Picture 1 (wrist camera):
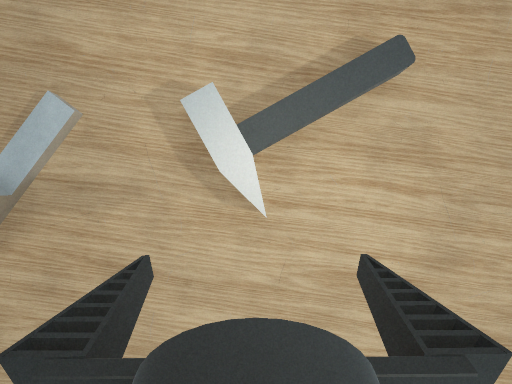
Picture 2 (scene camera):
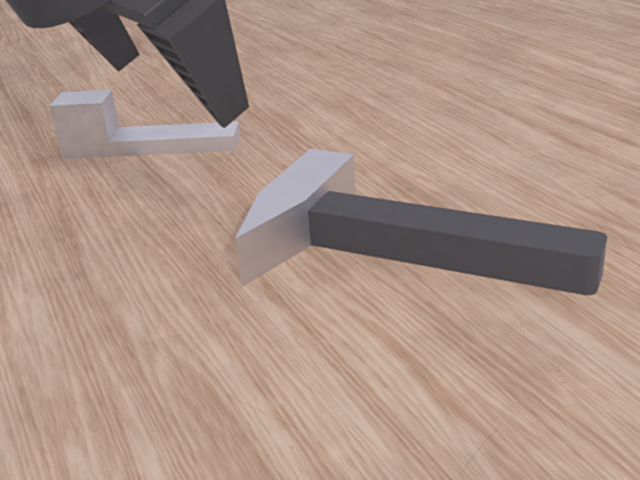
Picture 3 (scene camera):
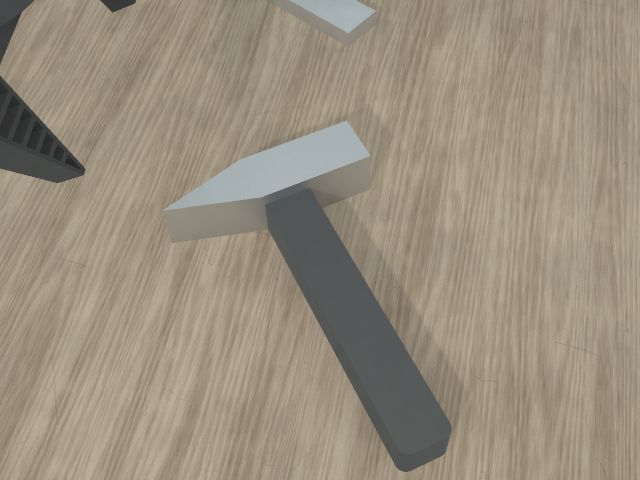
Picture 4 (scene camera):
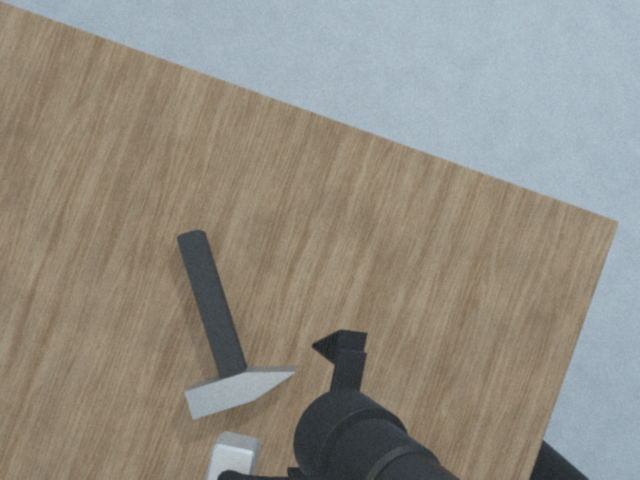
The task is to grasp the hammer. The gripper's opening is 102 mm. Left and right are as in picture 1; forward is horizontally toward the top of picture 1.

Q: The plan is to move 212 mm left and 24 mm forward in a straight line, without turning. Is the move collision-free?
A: Yes.
